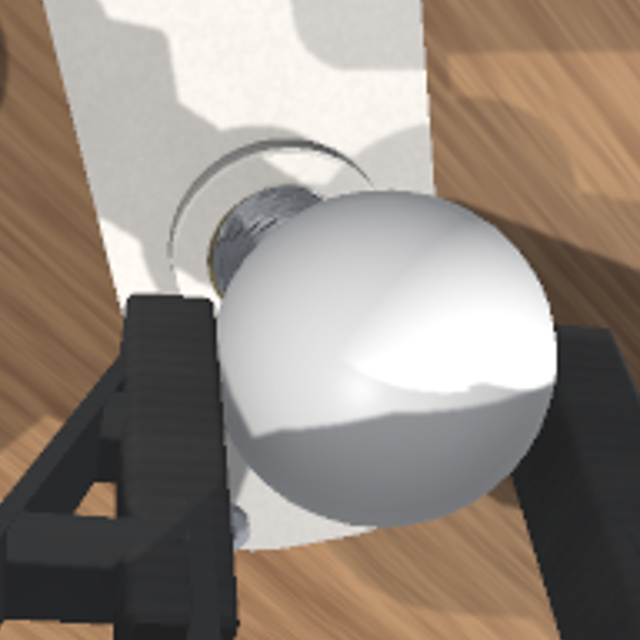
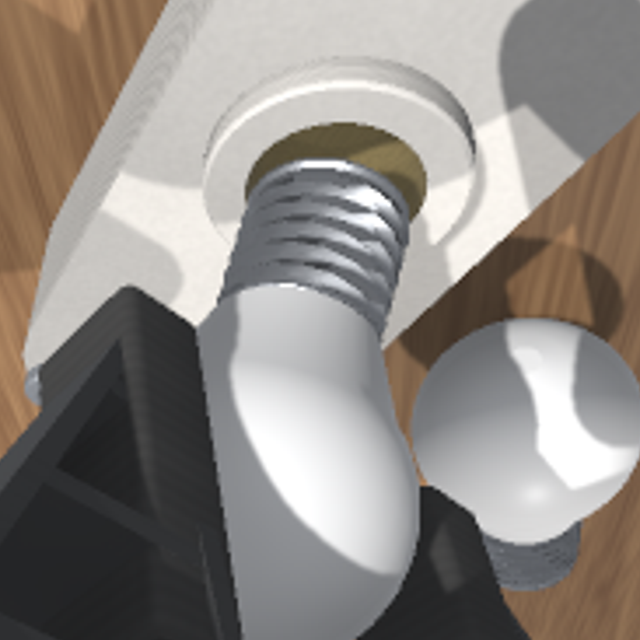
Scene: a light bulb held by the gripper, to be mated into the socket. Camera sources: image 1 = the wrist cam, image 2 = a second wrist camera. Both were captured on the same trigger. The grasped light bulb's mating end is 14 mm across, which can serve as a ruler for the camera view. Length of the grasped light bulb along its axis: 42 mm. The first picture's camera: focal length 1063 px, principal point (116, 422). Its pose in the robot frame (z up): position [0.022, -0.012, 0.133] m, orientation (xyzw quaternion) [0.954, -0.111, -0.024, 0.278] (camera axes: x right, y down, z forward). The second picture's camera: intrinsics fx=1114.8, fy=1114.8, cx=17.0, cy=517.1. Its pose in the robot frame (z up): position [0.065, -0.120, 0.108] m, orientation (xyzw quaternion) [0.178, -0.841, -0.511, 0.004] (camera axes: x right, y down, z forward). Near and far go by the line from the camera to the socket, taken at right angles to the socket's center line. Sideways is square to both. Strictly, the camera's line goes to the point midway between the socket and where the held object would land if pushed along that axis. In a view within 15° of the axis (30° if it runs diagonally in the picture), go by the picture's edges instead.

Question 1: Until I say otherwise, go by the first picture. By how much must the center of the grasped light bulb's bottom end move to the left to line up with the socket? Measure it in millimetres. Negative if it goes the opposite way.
-0.1
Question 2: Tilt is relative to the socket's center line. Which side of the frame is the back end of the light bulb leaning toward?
Right
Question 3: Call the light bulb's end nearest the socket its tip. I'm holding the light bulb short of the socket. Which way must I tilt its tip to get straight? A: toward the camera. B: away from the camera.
A
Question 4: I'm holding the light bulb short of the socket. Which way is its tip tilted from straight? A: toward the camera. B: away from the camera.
B
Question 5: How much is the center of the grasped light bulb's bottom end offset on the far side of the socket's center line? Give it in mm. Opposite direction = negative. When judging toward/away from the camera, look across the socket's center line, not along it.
-1.1
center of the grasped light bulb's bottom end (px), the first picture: (278, 253)
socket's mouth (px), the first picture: (281, 257)
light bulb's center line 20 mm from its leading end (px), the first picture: (338, 318)
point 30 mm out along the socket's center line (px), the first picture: (337, 416)
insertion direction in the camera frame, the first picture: [-0.02, -0.54, 0.84]
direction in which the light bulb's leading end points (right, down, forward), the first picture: [-0.11, -0.41, 0.90]
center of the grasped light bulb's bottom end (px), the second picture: (329, 212)
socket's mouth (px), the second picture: (334, 193)
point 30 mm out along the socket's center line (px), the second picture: (317, 492)
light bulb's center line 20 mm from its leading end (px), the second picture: (274, 404)
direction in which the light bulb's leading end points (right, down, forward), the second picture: [0.32, -0.86, 0.40]
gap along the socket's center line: 1.2 mm
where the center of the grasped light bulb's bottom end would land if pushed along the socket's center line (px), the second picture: (329, 202)
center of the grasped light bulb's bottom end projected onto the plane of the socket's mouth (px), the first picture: (277, 248)
